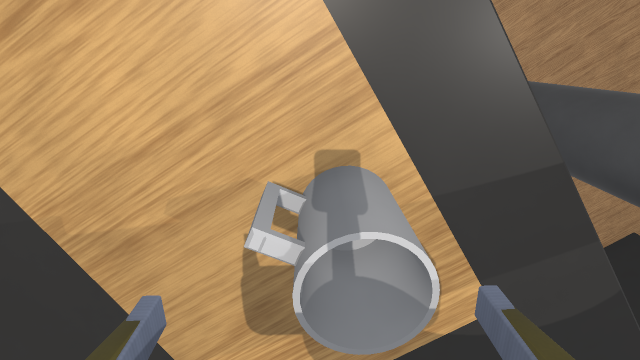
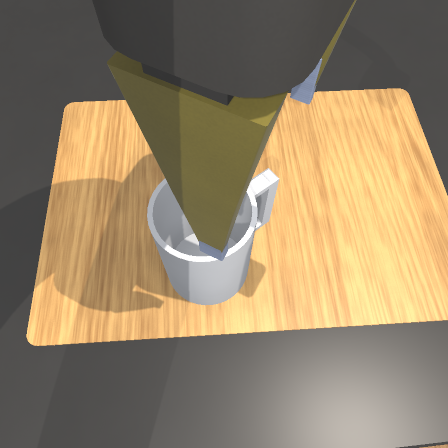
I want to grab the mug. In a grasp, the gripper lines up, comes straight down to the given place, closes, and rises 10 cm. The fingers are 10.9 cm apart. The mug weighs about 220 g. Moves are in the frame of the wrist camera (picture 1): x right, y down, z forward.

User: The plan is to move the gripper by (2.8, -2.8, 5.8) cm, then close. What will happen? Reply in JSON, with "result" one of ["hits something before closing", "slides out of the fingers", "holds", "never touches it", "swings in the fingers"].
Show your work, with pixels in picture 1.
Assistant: Open fingertips: (269, 212) and (480, 207)
Their height above the table: 7.7 cm
Way in: a finger hits the mug at (255, 234).
Answer: {"result": "hits something before closing"}

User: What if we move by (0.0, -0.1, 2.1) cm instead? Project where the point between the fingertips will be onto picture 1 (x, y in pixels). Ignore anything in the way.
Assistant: (321, 284)

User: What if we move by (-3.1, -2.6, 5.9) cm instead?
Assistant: (260, 215)

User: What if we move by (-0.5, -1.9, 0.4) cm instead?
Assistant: (308, 248)
